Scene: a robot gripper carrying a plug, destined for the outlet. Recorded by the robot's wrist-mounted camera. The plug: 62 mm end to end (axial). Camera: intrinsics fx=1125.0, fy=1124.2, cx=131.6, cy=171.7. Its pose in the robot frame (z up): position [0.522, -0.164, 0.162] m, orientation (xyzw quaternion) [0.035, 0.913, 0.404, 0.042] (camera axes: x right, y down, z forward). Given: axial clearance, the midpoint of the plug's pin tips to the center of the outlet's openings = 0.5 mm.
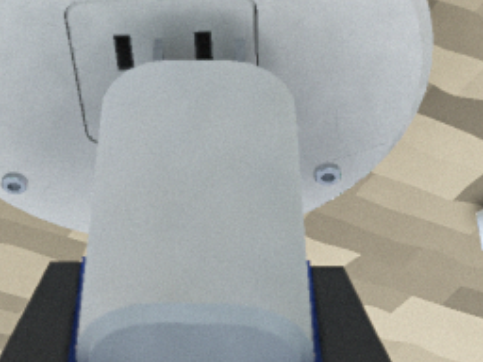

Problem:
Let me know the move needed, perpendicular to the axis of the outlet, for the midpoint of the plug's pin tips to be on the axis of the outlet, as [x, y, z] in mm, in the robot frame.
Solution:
[5.3, -0.4, 0.0]
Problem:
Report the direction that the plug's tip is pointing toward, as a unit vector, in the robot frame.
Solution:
[0.00, 0.04, -1.00]
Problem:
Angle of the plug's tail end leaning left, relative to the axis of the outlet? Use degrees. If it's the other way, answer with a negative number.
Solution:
0.1
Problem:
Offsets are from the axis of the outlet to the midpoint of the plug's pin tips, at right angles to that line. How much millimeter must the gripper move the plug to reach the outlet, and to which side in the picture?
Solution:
5.3 mm to the left
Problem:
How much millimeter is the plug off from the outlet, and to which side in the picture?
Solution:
5.3 mm to the right
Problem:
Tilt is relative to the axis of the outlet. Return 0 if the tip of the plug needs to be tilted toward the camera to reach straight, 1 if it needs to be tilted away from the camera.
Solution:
0
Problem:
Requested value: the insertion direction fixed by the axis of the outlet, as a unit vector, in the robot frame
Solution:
[0.00, 0.00, -1.00]
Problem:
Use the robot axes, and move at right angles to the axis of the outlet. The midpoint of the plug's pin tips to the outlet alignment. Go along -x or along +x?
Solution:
+x
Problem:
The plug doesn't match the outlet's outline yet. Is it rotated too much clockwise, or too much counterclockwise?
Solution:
It's rotated too much clockwise.
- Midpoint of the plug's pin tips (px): [198, 77]
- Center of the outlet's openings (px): [166, 74]
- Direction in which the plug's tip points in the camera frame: [0.05, -0.71, 0.70]
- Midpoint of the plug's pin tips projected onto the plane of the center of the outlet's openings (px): [198, 75]
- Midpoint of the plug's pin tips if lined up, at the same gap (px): [166, 76]
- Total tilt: 2.3 degrees
